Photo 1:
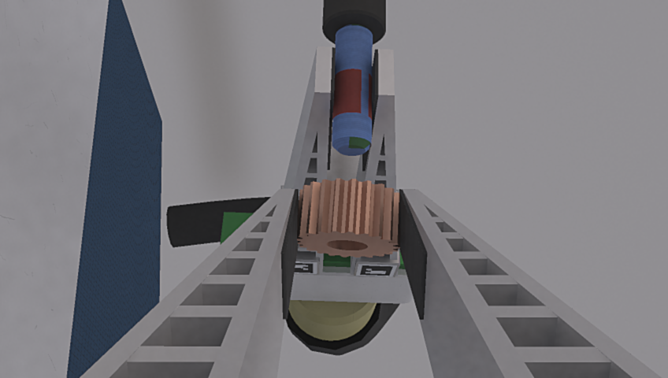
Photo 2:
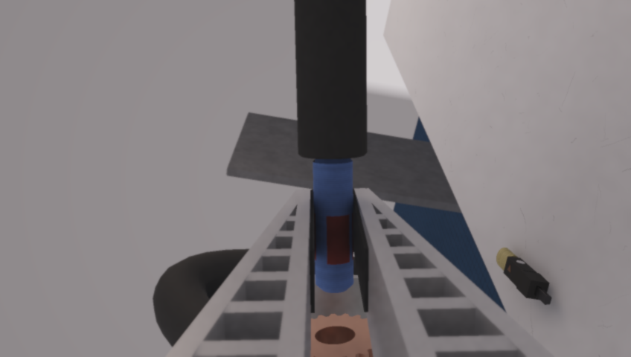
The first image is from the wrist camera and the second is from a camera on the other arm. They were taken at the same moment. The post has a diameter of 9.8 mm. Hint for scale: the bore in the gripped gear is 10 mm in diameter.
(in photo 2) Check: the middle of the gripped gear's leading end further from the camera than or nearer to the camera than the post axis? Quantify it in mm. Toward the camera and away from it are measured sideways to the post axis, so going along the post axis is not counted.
Nearer, 6 mm
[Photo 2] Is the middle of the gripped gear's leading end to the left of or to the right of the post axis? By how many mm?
0 mm
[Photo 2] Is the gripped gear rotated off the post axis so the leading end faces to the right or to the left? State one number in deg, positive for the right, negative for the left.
-2
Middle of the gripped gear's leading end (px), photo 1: (350, 196)
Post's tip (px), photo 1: (351, 150)
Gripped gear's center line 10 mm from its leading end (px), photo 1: (347, 235)
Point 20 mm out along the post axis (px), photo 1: (349, 229)
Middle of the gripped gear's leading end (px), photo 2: (335, 334)
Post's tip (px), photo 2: (334, 288)
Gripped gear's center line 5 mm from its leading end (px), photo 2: (336, 353)
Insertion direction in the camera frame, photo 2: [-0.02, -0.99, -0.17]
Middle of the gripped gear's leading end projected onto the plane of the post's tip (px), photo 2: (334, 297)
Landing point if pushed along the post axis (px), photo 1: (351, 160)
